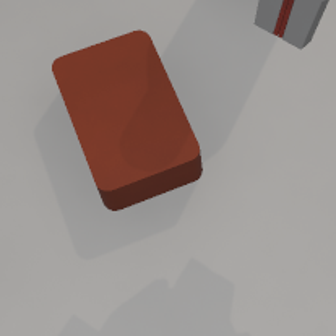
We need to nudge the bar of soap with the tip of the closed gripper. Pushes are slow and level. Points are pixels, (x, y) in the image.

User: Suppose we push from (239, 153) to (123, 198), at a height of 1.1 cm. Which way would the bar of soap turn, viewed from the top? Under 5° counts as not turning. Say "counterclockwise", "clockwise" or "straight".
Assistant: clockwise
